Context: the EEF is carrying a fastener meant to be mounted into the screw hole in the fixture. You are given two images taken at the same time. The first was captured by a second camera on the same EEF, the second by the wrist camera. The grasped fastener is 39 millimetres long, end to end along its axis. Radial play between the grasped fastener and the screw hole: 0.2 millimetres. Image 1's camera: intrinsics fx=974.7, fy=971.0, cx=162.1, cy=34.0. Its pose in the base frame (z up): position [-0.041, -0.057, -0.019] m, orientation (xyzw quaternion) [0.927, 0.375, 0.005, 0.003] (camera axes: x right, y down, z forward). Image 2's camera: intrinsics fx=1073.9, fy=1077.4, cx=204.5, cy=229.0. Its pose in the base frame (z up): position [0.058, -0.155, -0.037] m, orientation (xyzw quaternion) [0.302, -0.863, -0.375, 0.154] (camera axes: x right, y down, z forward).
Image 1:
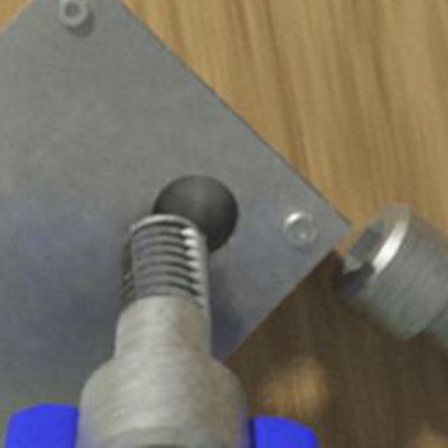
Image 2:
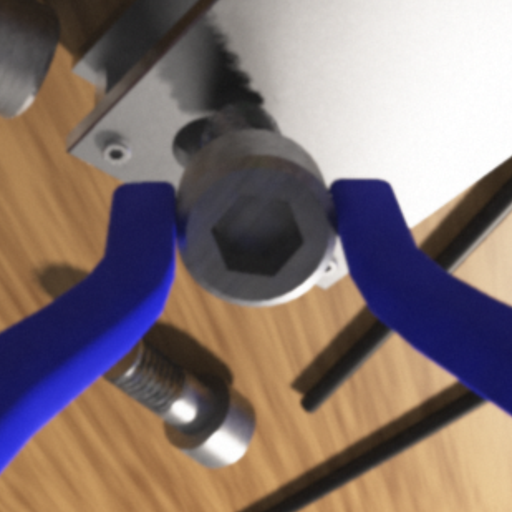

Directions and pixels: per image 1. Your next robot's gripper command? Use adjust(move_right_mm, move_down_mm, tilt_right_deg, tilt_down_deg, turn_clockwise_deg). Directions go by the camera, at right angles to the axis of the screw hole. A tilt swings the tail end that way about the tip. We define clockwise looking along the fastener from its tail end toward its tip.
adjust(4.3, -3.4, 1, -27, 0)
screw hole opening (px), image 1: [195, 218]
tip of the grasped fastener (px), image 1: [165, 247]
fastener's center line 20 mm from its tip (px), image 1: [164, 356]
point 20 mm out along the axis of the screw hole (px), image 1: [202, 252]
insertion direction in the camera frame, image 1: [-0.01, -0.01, 1.00]
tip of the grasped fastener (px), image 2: [241, 140]
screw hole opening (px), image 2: [213, 146]
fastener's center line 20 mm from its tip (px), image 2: [248, 182]
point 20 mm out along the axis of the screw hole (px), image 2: [219, 246]
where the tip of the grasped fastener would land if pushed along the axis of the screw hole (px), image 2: [240, 127]
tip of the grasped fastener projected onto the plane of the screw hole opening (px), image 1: [164, 242]

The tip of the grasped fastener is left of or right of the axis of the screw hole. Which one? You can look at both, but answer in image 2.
right
